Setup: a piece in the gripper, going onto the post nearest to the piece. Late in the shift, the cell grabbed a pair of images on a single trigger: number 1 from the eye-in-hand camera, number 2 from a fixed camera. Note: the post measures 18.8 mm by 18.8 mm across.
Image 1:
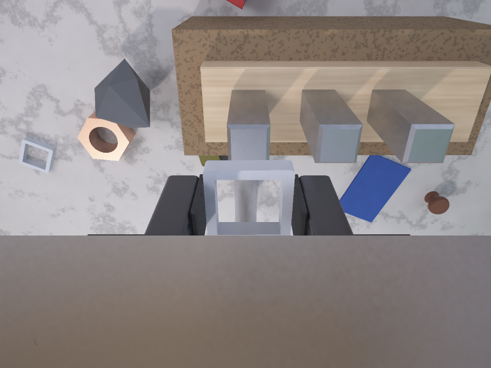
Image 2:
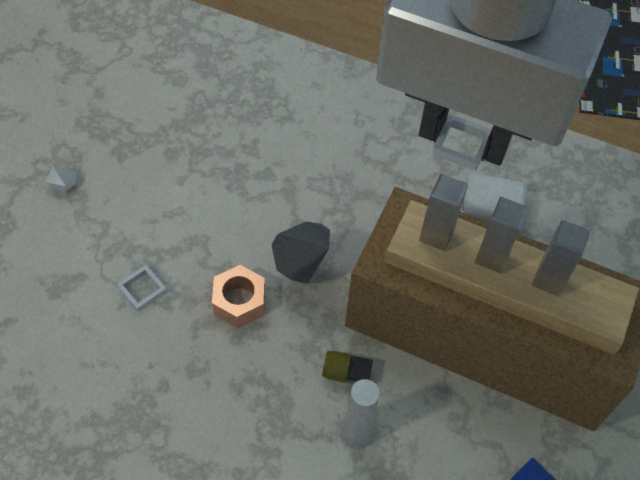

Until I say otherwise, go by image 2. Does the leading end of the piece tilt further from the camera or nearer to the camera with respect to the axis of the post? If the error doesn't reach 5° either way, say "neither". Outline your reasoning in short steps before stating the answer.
Leading end at (461, 146)
10 mm back along its center line: (464, 135)
If it were straight, that would be at (464, 135)
The difference has a component of 0.0 px nearer to the camera
At about 1.37 px/mm, that's 0.0 / 1.37 = 0.0 mm
Its tail end leans asin(0.0 / 10) = 0° that way
So: neither

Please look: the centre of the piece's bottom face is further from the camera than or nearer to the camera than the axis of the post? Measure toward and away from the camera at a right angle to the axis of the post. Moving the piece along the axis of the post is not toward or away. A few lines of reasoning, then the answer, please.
Image 2: leading end at (461, 146), post at (449, 188)
Image 1: leading end at (248, 196), post at (248, 146)
Let g be the gap along the axis, d the offset away from image 2's camera, and s the offset to the right in image 2
s ≈ 0.1 mm
In image 2 it looks 25.7 mm out along the axis: 0.59 g + 0.81 d = 25.7
In image 1 it looks 16.7 mm out along the axis: 0.41 g - 0.9 d - 0.11 s = 16.7
Solving: g = 42.5 mm, d = 0.8 mm
So: further

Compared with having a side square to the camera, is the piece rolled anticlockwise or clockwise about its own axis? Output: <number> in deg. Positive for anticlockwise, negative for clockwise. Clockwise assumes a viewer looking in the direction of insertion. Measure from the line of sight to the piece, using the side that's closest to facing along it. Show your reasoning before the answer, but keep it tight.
Across its leading end, its midline runs from (439, 137) to (483, 154)
Square to the camera, that would run from (438, 140) to (484, 151)
So it's rolled about 7° clockwise
So: -7
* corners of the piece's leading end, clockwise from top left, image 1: (204, 159), (292, 159), (287, 229), (209, 229)
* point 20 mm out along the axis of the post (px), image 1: (248, 167)
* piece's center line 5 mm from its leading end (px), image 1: (248, 205)
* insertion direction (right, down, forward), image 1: [0.00, -0.50, 0.87]
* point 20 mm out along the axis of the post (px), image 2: (454, 169)
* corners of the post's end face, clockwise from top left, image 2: (442, 175), (465, 183), (457, 202), (433, 193)
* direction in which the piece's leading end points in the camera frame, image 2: [-0.03, 0.52, 0.86]
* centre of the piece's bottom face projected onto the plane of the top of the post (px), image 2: (450, 187)
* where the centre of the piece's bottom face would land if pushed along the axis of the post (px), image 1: (248, 144)
